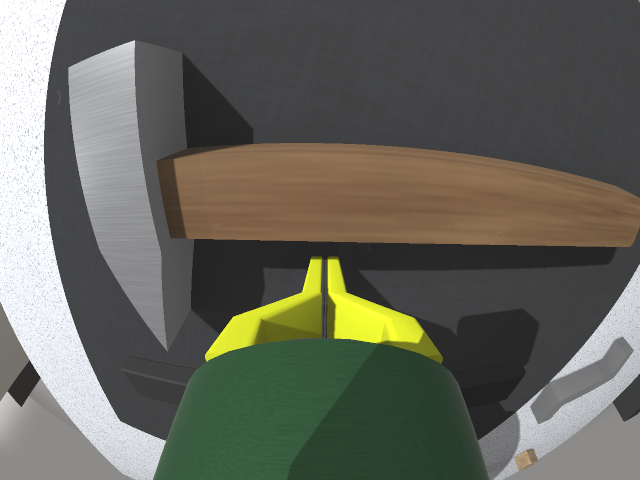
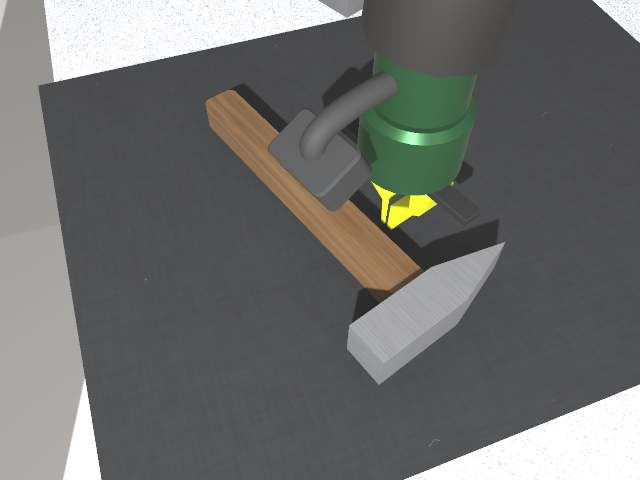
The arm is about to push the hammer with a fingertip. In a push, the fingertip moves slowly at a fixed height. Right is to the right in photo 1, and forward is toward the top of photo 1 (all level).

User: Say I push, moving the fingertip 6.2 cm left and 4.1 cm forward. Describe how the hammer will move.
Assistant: It slides along with almost no turn.

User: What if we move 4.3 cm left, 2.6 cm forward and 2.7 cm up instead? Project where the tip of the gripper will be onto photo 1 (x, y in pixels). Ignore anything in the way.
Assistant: (182, 258)
